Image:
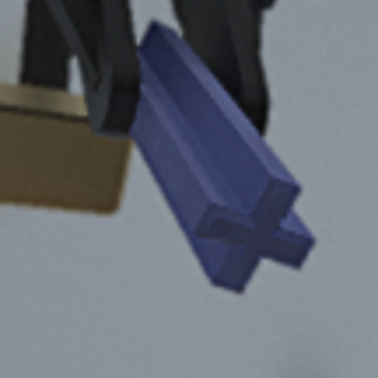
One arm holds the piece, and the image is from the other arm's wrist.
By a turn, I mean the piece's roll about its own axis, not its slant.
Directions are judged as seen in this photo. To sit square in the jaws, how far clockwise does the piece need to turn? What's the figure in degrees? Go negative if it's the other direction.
-14
